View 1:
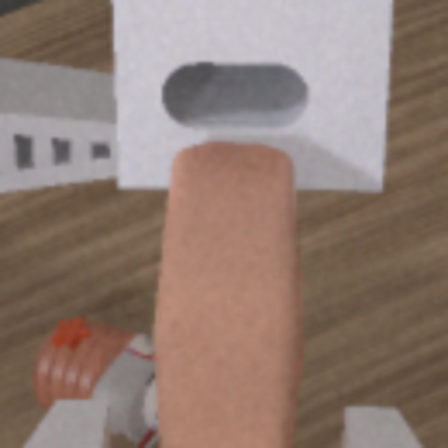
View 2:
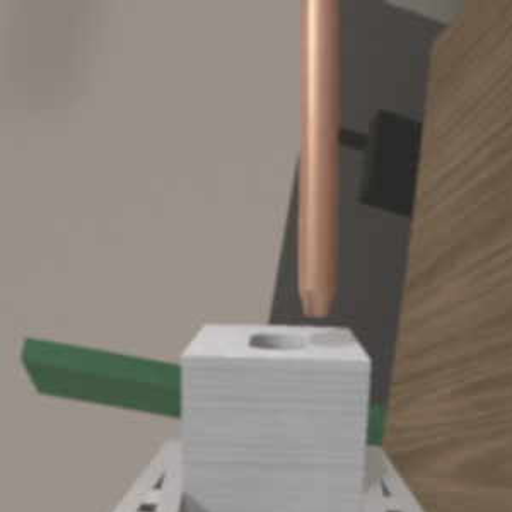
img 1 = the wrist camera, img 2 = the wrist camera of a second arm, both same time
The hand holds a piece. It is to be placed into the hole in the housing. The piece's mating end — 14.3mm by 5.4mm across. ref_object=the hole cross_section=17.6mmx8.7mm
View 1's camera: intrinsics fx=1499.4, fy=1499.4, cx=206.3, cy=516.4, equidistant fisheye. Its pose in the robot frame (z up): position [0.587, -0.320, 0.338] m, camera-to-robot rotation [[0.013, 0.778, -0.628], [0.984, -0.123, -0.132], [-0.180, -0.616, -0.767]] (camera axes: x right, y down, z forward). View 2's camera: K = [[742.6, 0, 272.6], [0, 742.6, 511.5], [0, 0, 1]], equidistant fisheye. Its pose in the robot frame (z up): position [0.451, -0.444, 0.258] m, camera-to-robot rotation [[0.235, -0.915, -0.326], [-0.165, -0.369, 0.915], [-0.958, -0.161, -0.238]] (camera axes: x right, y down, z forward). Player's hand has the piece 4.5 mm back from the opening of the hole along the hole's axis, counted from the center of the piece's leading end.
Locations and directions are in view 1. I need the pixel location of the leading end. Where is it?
(233, 154)

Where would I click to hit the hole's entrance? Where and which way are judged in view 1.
(235, 96)

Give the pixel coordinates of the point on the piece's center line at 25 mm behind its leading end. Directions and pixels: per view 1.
(230, 251)

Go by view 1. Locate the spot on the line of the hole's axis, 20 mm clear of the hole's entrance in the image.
(233, 168)

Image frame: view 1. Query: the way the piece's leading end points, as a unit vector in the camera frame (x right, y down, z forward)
[0.03, -0.61, 0.79]

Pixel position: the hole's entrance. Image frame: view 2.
(278, 341)

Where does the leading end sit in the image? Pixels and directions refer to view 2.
(316, 313)

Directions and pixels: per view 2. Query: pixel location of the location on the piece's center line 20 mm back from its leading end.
(317, 182)

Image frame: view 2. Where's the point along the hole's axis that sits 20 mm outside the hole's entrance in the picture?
(281, 210)

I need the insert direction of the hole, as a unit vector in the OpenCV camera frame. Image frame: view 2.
[-0.03, 0.93, 0.37]

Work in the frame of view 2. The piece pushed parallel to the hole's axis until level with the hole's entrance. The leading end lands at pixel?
(314, 342)

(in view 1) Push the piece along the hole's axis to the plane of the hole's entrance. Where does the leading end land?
(233, 138)

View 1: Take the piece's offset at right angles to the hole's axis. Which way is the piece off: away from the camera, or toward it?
away

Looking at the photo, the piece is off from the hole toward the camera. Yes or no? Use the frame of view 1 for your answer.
No

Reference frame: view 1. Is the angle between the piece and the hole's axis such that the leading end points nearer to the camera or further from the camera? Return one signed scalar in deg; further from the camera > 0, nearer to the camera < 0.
1

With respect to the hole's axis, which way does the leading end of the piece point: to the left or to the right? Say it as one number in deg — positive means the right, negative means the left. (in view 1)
0
